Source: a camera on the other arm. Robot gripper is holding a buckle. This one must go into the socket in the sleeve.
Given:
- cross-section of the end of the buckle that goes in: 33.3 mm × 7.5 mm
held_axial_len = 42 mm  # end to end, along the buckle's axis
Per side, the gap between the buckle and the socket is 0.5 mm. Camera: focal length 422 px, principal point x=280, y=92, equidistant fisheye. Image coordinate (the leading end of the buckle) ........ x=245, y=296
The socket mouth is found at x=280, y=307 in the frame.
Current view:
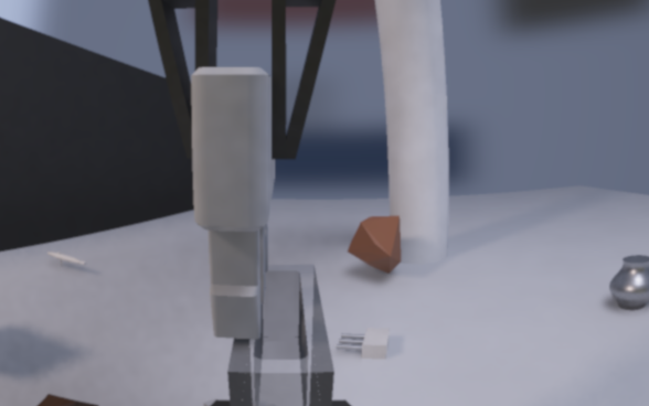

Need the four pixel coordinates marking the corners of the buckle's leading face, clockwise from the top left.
x=234, y=265, x=268, y=266, x=260, y=339, x=213, y=337
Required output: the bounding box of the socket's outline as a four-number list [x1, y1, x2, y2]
[252, 270, 309, 359]
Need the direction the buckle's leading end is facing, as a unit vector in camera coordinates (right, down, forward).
[0.00, 1.00, 0.01]
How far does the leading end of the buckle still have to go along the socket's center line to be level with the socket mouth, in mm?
1.3 mm
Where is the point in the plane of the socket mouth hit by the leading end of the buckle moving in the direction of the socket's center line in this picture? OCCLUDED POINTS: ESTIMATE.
x=245, y=302
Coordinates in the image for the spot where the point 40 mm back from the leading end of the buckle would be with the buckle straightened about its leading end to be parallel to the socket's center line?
x=242, y=85
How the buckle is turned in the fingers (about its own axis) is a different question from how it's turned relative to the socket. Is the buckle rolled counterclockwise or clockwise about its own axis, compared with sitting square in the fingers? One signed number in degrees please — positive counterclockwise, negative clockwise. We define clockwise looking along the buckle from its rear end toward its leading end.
0
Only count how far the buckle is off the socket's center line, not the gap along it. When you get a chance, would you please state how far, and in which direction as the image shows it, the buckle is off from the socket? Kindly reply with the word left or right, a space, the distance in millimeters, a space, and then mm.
left 6.7 mm
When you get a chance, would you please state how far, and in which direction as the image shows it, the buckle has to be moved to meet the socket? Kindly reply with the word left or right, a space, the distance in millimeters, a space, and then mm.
right 6.7 mm
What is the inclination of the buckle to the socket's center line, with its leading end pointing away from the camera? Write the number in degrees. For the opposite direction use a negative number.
0
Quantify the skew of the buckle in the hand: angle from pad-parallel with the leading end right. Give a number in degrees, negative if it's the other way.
0
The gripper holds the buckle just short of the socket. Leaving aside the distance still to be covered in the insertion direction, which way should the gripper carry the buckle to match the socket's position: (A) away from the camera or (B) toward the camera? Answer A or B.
B
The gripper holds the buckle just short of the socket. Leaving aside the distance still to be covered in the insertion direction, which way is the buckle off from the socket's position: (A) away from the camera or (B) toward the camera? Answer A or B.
A
